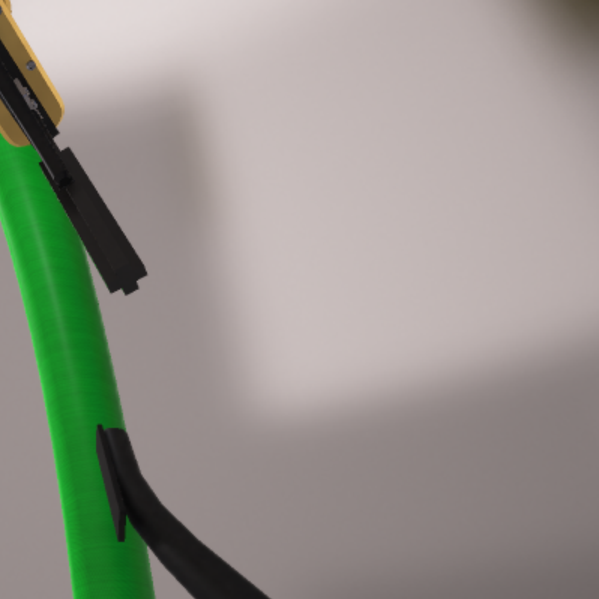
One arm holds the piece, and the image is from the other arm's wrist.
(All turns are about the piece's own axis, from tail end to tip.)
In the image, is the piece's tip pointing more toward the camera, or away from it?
Toward
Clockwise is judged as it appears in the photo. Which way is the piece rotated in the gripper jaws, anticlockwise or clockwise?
Clockwise
